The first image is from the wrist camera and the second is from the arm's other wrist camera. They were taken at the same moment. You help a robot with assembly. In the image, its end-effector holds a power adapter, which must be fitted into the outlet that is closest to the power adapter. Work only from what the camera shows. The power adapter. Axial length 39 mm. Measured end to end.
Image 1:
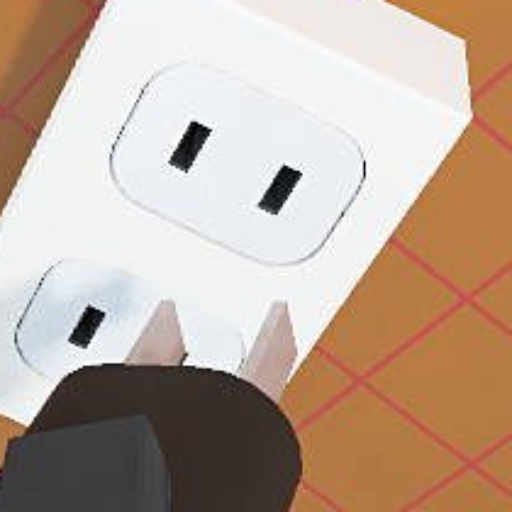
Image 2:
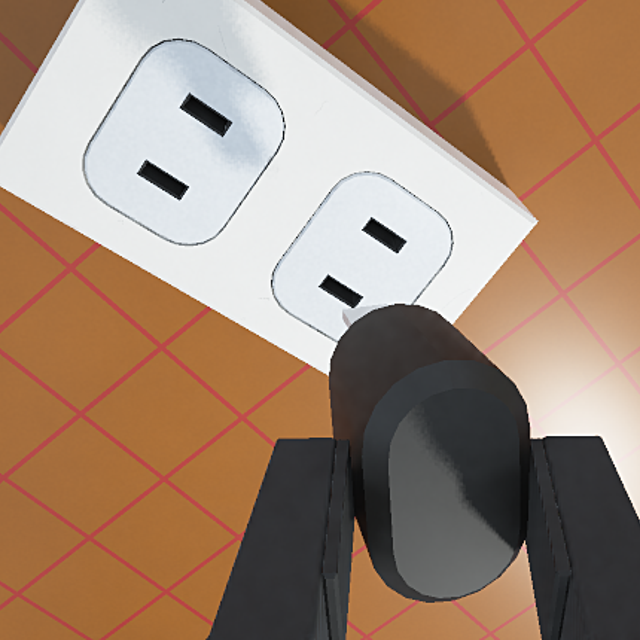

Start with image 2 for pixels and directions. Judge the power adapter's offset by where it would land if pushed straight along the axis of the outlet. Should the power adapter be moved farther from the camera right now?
No

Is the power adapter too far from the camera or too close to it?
Too far from the camera, by 2.3 mm.

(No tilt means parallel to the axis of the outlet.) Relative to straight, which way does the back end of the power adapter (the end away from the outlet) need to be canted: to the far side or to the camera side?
Far side

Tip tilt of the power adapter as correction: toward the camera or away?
As correction, the tip should be tilted 8° toward the camera.

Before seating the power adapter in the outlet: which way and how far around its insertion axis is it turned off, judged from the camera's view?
counterclockwise 39°

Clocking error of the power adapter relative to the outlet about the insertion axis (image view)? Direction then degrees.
CCW 39 deg

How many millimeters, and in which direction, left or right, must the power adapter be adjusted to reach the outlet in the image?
1.8 mm, right

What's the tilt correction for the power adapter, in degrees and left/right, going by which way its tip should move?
9° right
